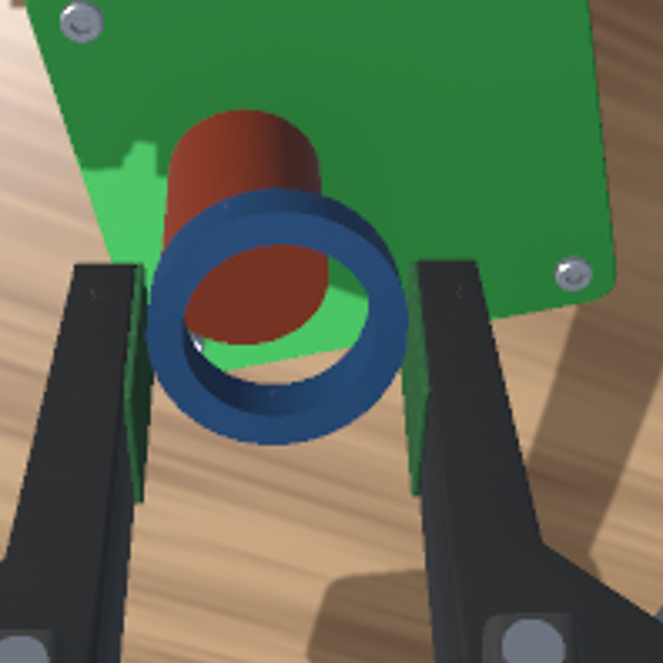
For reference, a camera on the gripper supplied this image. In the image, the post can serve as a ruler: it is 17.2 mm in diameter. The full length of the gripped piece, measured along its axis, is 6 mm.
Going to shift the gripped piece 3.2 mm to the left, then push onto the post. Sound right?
No. Swing the gripped piece's rear end 10 degrees further from the camera, pivoting on its leading end. Then make that move, and slide it straight on.
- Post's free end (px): (244,279)
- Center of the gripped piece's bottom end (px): (276,303)
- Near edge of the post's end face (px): (243,209)
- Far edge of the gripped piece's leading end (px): (278,412)
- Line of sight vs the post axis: 36 degrees
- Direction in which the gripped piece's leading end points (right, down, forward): [-0.12, -0.35, 0.93]
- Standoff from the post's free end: 4.1 mm
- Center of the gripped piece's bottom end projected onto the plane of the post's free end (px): (276,278)
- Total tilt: 10 degrees
